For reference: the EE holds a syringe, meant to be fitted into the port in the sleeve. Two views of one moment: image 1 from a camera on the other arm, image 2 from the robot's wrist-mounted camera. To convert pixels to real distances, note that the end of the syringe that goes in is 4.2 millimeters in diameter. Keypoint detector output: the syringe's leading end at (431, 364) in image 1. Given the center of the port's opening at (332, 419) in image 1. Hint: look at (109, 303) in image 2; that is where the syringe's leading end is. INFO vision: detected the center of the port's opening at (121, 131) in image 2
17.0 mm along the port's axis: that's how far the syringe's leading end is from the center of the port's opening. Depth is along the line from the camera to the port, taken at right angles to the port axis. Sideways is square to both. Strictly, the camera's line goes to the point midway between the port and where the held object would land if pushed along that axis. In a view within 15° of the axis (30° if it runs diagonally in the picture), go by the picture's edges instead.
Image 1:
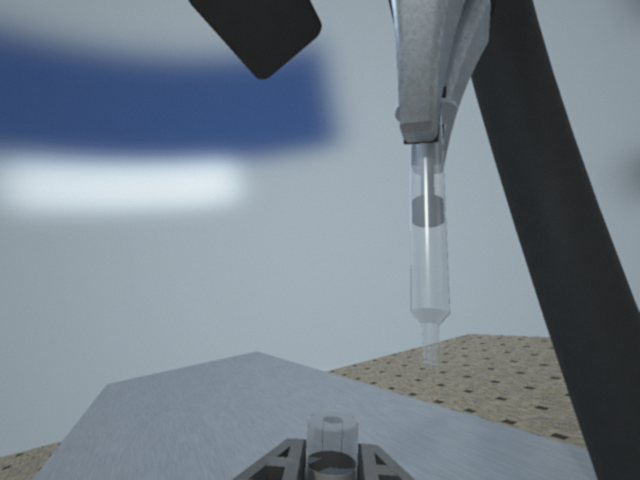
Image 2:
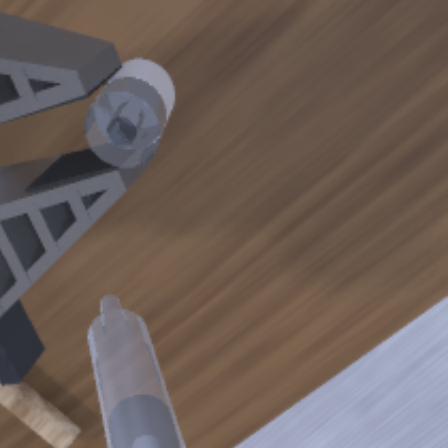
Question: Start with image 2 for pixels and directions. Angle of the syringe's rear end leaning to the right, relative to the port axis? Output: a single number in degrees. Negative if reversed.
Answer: 13
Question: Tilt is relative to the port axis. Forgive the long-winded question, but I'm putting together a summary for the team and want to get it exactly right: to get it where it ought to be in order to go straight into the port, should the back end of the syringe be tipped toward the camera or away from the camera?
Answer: Away
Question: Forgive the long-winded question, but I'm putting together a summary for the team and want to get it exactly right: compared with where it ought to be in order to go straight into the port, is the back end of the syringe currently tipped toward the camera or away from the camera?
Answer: Toward
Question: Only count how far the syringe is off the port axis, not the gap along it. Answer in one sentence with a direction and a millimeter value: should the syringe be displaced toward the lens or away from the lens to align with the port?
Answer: It should be displaced 22.3 mm toward the lens.
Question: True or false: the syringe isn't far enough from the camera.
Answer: False
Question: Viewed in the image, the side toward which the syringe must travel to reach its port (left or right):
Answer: Left
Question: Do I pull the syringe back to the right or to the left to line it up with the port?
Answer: left
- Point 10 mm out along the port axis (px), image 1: (334, 379)
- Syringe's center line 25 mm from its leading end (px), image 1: (428, 263)
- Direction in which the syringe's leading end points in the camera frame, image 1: [-0.11, 0.91, -0.39]
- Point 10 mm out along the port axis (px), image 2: (112, 150)
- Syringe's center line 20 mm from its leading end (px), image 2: (124, 359)
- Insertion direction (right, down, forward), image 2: [0.06, -0.55, 0.83]
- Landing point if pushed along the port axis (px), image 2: (125, 260)
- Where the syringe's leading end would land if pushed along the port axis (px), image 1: (431, 440)
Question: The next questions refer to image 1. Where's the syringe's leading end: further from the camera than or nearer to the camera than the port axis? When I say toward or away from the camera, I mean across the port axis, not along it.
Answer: Nearer
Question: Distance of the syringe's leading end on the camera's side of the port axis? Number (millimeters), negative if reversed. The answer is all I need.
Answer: 6.1
